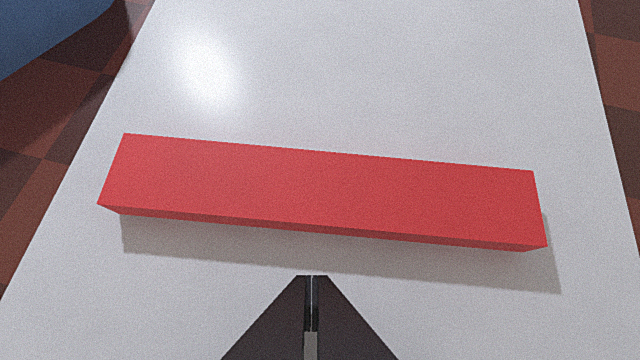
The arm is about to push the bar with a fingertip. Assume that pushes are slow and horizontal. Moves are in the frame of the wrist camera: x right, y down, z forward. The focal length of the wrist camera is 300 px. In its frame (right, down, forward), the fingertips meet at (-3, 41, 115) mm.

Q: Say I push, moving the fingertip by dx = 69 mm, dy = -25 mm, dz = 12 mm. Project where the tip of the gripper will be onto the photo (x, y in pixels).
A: (475, 218)

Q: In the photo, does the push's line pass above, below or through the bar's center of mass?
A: Below it

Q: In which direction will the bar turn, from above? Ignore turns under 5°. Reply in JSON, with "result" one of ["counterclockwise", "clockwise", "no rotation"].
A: {"result": "counterclockwise"}
